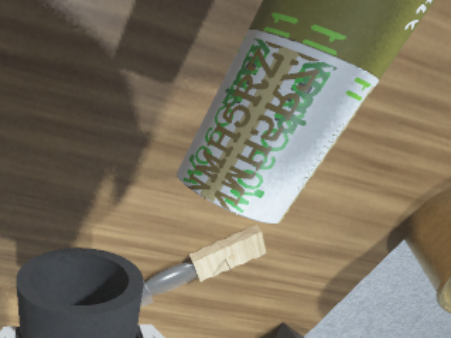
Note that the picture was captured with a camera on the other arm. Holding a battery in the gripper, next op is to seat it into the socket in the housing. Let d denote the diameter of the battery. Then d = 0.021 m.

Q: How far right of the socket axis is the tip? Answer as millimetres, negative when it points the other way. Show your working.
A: Tip at (227, 197), socket at (79, 277)
Gap along the axis ≈ 18.2 mm
Pushed straight in, it lands at (206, 280)
Its miss has a component of 126.0 px right
Scale that way ≈ 4.7 px/mm
Offset = 126.0 / 4.7 = 26.8 mm
So: +26.8
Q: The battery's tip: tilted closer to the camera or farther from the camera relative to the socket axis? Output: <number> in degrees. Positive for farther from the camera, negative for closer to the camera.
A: -6
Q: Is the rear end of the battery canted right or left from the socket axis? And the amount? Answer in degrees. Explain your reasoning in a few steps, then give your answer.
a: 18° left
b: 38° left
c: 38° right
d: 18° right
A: Tip at (227, 197)
20 mm back along its center line: (296, 79)
If it were straight, that would be at (258, 72)
The difference has a component of 42.9 px right
At about 6.78 px/mm, that's 42.9 / 6.78 = 6.3 mm
Its rear end leans asin(6.3 / 20) = 18° that way, so its tip points left
So: d
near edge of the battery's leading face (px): (235, 214)
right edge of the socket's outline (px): (128, 282)
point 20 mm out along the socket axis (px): (82, 186)
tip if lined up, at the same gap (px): (81, 195)
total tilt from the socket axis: 19°
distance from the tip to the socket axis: 27.2 mm
